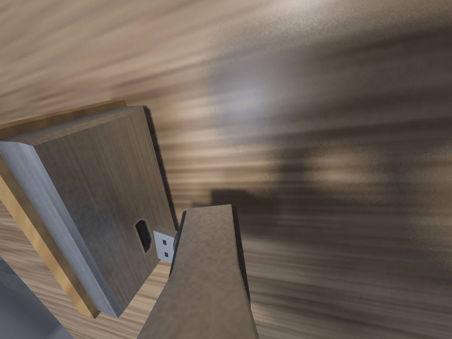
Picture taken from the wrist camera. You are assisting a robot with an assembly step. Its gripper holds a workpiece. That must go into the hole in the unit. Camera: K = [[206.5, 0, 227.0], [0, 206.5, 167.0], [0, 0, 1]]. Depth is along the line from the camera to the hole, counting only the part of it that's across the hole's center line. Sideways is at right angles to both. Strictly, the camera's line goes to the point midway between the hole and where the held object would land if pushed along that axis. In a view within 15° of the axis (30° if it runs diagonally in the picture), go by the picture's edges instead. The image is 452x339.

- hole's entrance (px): (144, 235)
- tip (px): (159, 240)
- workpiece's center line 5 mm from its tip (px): (171, 244)
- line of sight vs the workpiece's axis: 62°
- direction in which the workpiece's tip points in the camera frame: [-0.94, -0.21, 0.28]
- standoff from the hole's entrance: 0.010 m
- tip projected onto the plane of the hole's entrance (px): (136, 235)
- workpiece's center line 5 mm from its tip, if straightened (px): (171, 242)
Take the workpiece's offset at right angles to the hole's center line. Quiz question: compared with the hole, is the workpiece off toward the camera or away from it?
Toward it
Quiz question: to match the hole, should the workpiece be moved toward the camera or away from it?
Away from it
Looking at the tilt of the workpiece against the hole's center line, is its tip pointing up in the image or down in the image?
up
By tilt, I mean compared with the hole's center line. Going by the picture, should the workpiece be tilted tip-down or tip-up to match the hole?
tip-down
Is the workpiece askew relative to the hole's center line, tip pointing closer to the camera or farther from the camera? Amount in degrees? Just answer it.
closer, 5°
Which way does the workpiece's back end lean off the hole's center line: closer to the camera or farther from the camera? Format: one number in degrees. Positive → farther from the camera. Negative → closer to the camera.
5
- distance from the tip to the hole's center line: 0.005 m
